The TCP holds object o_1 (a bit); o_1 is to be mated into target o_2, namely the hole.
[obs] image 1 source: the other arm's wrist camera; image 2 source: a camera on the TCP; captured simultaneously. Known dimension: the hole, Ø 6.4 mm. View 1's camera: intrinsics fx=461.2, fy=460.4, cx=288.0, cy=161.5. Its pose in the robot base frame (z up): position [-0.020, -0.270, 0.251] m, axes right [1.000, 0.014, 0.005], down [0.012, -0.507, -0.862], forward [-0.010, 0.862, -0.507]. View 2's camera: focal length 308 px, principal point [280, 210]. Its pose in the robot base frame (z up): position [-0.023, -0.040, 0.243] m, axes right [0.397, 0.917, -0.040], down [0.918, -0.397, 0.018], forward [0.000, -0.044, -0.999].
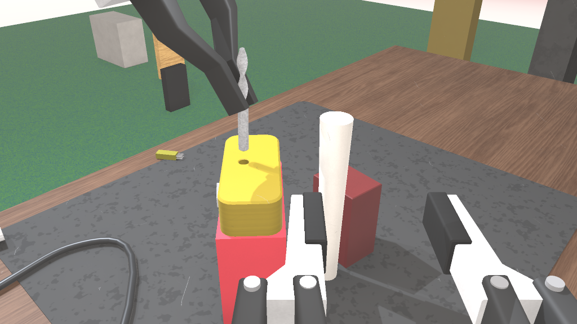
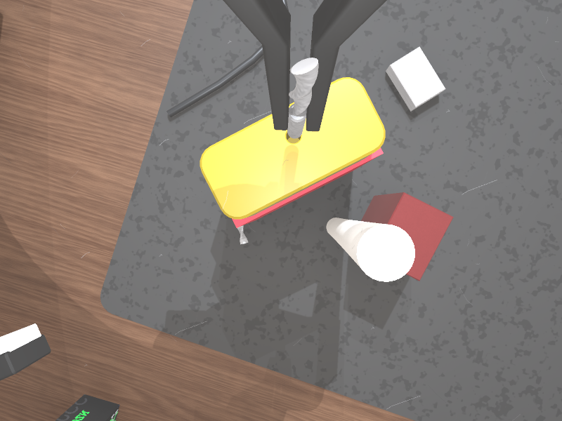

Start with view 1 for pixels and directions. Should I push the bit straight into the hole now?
Yes. It's lined up and straight, so push it straight in.
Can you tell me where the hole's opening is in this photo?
[243, 161]
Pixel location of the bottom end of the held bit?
[243, 149]
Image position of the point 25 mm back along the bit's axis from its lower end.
[243, 110]
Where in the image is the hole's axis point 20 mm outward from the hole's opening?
[242, 132]
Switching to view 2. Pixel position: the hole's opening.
[293, 135]
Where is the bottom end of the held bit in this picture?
[294, 131]
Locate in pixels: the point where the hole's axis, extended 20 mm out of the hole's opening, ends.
[293, 123]
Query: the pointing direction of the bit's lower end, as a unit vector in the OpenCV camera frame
[0.01, -0.03, 1.00]
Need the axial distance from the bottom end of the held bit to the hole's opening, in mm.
8
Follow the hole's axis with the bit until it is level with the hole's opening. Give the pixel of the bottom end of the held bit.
[294, 135]
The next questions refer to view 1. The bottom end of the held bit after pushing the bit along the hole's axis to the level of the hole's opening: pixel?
[244, 161]
